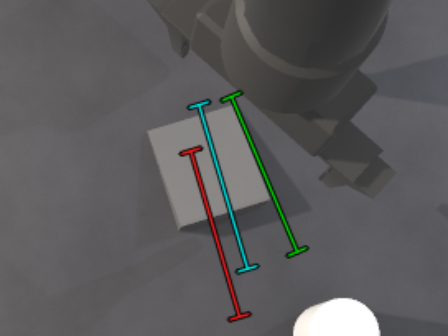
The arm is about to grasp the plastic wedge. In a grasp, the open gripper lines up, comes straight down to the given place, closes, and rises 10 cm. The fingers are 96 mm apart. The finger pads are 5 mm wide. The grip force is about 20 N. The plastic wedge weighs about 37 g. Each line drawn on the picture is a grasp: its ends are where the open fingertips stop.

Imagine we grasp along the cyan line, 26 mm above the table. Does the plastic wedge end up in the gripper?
No.
